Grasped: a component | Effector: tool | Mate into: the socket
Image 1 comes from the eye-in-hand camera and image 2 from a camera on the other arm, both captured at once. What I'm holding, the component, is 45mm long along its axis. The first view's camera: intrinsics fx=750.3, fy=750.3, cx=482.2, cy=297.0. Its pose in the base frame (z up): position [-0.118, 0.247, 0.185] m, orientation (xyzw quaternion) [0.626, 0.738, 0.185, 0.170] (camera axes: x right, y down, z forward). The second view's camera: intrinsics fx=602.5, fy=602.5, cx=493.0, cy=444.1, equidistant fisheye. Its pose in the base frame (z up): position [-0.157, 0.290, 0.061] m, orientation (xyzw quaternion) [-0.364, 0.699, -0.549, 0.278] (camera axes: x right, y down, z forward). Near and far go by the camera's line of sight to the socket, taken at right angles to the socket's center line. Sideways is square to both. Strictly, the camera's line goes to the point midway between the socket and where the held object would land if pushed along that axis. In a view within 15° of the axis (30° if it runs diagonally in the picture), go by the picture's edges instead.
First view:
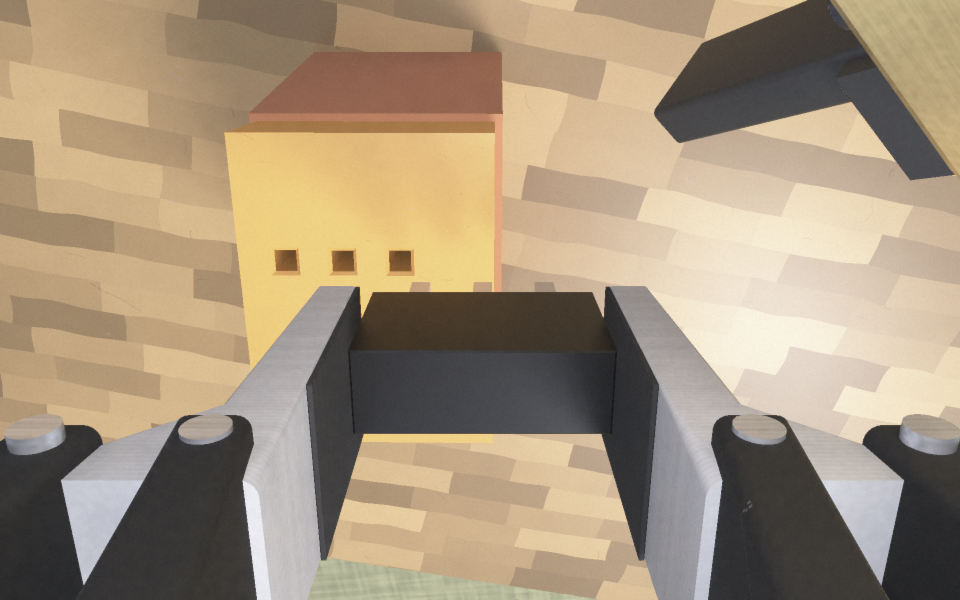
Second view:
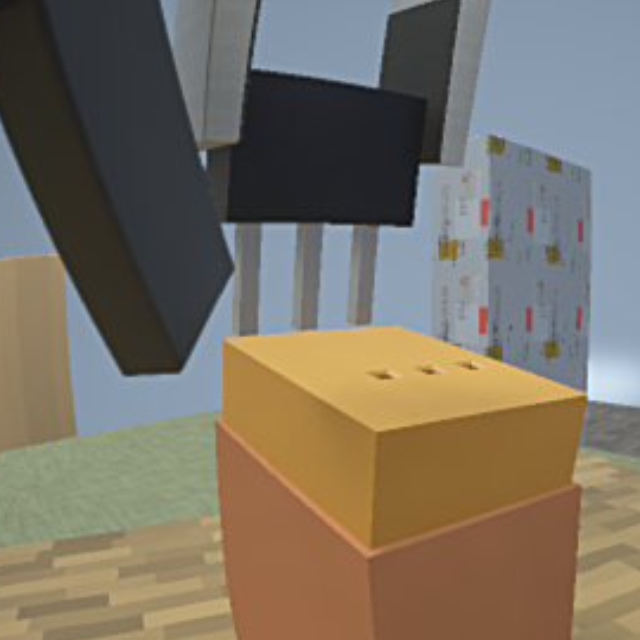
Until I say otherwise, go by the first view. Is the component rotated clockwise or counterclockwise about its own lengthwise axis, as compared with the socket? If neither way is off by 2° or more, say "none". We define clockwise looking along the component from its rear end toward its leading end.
none
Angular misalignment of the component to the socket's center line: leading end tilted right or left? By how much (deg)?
1° left
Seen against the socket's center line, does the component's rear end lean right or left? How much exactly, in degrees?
1° right
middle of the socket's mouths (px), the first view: [342, 261]
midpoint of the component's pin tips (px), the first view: [482, 290]
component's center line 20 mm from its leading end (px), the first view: [482, 328]
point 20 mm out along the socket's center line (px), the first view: [320, 292]
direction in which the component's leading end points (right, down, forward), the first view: [0.00, -0.33, 0.94]
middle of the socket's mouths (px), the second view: [430, 369]
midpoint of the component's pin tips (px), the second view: [304, 328]
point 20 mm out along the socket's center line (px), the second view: [440, 277]
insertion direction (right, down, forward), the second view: [-0.13, 0.93, 0.36]
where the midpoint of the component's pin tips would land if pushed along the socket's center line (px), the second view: [302, 380]
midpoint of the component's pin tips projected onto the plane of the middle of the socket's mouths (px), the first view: [483, 275]
